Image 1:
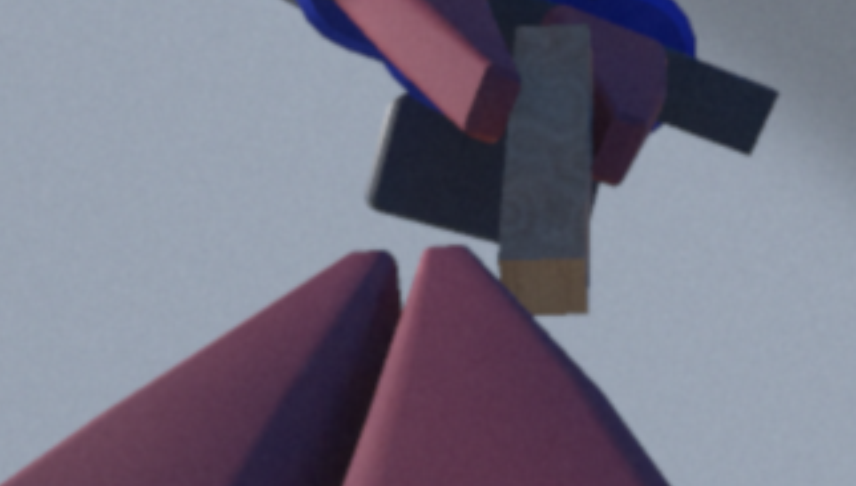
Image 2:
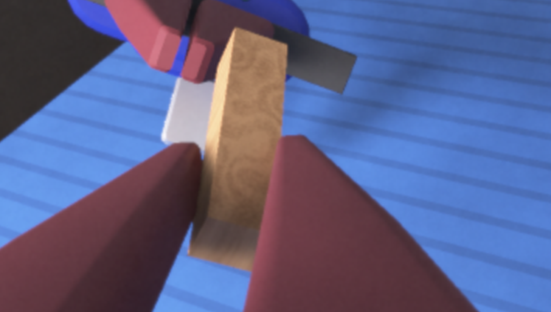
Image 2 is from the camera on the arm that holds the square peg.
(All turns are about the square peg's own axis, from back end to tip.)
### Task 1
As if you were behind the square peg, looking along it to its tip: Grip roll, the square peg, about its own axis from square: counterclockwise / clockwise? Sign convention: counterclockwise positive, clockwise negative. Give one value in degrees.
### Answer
-27
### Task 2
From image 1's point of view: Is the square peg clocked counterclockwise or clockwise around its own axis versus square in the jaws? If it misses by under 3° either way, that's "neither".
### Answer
Counterclockwise
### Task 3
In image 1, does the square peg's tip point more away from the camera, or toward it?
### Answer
Toward
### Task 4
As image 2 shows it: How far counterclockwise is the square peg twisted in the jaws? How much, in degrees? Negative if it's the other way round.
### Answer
-27
